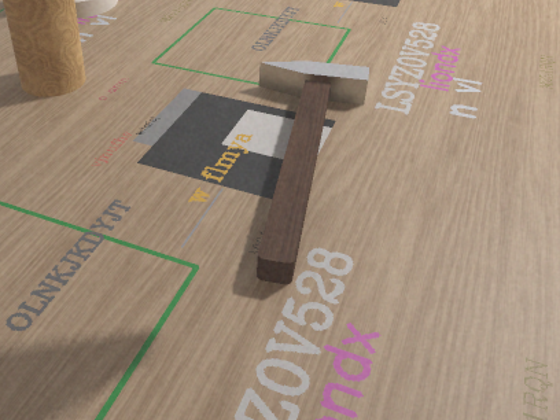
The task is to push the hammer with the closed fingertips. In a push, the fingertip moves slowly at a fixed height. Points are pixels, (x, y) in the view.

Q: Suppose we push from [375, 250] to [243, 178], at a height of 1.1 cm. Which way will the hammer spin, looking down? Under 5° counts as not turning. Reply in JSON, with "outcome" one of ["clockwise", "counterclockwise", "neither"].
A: {"outcome": "clockwise"}
